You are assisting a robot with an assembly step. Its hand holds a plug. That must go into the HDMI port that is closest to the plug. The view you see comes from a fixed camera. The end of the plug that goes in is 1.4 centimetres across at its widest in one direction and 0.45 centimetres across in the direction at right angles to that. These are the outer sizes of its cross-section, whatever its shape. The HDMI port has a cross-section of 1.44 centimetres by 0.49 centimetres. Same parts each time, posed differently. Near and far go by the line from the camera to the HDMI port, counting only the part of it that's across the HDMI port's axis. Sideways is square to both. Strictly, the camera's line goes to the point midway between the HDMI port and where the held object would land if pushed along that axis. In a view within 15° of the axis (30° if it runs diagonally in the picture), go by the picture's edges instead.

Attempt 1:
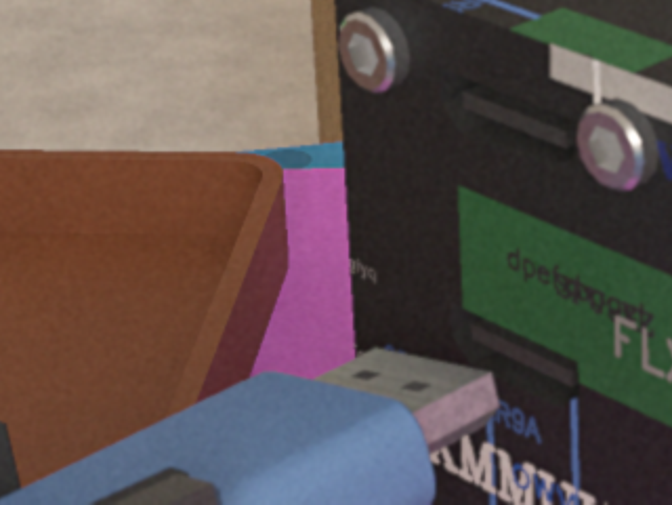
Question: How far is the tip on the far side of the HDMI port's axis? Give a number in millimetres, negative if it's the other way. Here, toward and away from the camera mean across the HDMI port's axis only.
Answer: -2.8

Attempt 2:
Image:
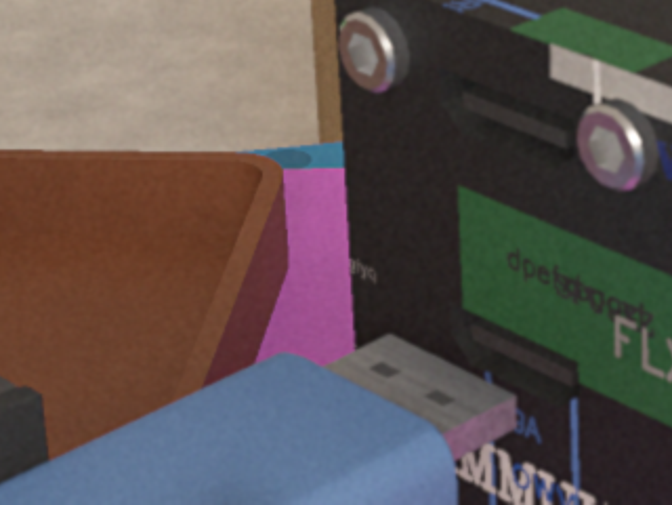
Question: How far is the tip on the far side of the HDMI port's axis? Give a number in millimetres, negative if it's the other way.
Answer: 0.0
